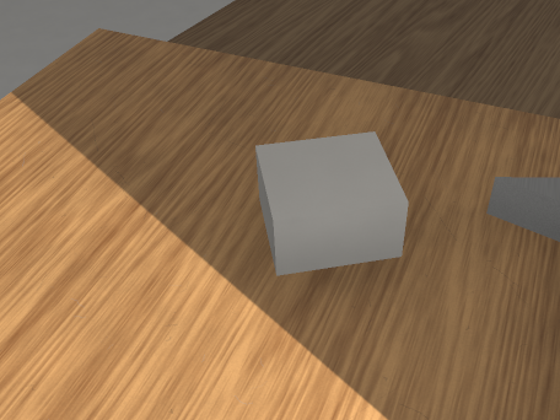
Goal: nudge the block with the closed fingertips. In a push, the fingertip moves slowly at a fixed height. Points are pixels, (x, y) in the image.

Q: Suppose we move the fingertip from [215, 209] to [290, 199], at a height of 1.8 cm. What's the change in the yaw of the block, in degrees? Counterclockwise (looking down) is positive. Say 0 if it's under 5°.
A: 0
